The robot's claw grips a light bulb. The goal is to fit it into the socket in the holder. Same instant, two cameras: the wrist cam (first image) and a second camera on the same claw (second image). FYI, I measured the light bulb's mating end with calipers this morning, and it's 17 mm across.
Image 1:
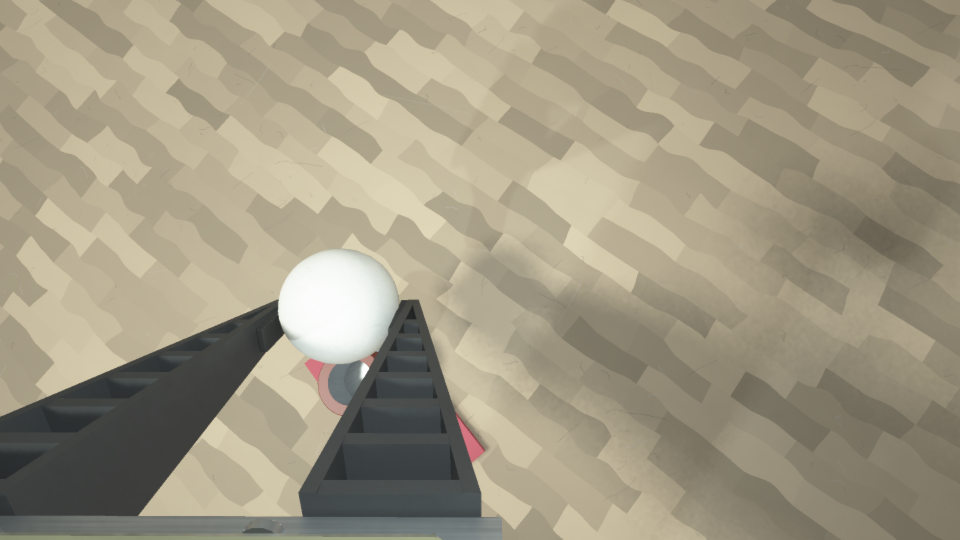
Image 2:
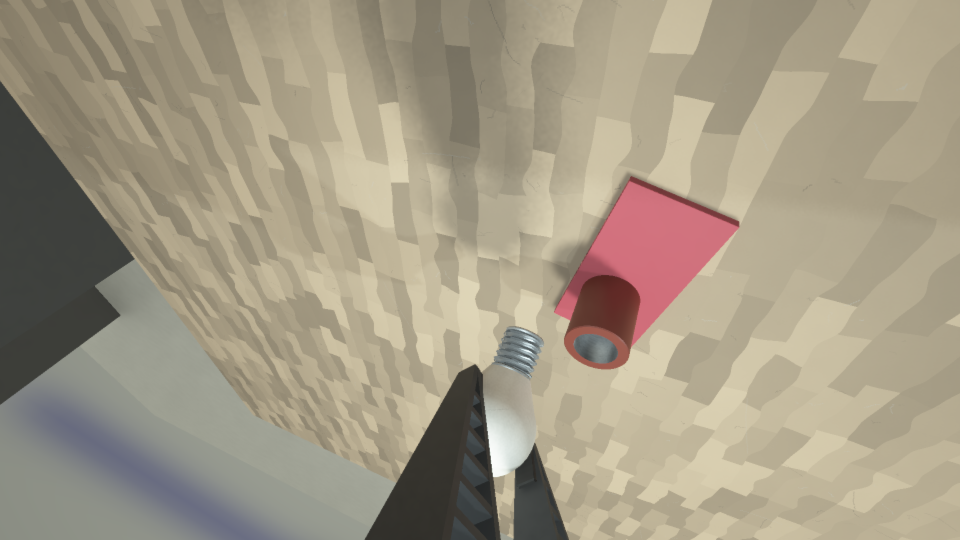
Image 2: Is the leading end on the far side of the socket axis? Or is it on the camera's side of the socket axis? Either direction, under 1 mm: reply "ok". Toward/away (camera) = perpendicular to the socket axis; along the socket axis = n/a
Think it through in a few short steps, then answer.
Image 2: leading end at (525, 334), socket at (595, 349)
Image 1: leading end at (401, 337), socket at (349, 381)
Let g be the gap along the axis, d the offset away from image 2's camera, and s the offset to the right in image 2
s ≈ -28.2 mm
In image 2 it looks 3.0 mm out along the axis: 0.78 g + 0.62 d + 0.06 s = 3.0
In image 1 it looks -12.1 mm across the axis (down is positive): -0.8 d + 0.6 s = -12.1
Solving: g = 10.8 mm, d = -6.0 mm
=> camera's side

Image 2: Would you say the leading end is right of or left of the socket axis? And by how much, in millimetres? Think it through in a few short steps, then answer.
Leading end at (525, 334), socket at (595, 349)
Gap along the axis ≈ 10.6 mm
Pushed straight in, it lands at (533, 316)
Its miss has a component of 69.2 px left
Scale that way ≈ 2.46 px/mm
Offset = 69.2 / 2.46 = 28.1 mm
=> 28.1 mm left

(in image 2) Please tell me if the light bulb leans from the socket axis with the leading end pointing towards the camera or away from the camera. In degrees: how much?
20° towards
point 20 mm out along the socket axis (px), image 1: (328, 386)
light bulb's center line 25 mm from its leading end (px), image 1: (364, 318)
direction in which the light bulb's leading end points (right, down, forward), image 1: [0.33, 0.39, 0.86]
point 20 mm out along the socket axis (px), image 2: (584, 388)
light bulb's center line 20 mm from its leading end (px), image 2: (507, 381)
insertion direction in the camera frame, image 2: [0.39, -0.63, 0.67]
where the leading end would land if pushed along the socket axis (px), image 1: (408, 338)
